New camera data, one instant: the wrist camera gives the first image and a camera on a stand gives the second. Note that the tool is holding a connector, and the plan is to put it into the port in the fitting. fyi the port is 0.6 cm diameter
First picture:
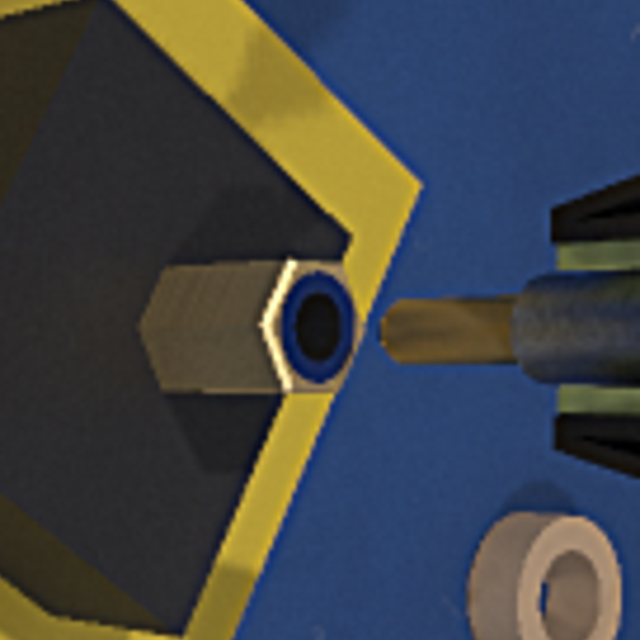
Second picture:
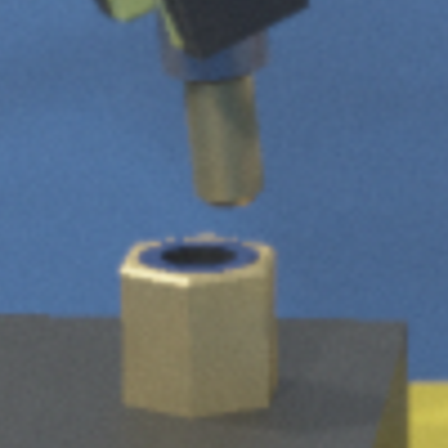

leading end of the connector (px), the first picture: (395, 332)
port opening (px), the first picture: (318, 327)
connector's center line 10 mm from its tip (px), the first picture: (535, 329)
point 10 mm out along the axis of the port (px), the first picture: (455, 323)
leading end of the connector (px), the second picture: (231, 200)
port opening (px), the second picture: (198, 256)
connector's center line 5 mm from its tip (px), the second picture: (224, 138)
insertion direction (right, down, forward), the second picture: [0.02, 0.96, 0.29]
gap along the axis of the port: 4 mm
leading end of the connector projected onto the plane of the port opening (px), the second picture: (232, 253)
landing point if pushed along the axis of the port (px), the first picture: (338, 333)

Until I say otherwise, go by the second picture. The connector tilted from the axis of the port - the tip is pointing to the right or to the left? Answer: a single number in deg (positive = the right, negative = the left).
5

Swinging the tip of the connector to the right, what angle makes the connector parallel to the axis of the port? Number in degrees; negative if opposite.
-5

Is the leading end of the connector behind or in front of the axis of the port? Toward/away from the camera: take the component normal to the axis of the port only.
behind
